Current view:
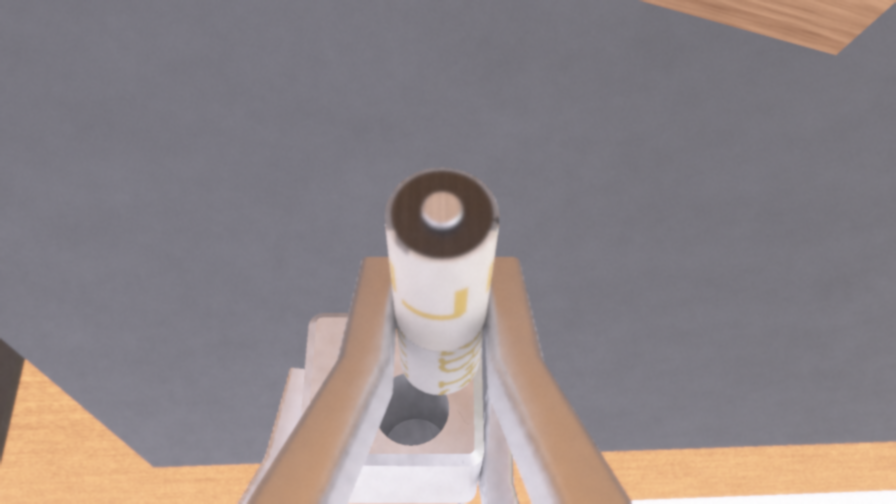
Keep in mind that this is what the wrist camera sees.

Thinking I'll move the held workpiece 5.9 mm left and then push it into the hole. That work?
Yes. It's already straight, so go ahead.
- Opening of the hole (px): (411,408)
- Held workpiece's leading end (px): (439,357)
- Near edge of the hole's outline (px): (413,445)
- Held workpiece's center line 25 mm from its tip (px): (440,298)
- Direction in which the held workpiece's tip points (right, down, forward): [-0.01, 0.48, 0.88]
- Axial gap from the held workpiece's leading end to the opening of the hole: 29.1 mm
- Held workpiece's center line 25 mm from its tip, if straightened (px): (440,298)
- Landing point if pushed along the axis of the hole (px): (439,406)
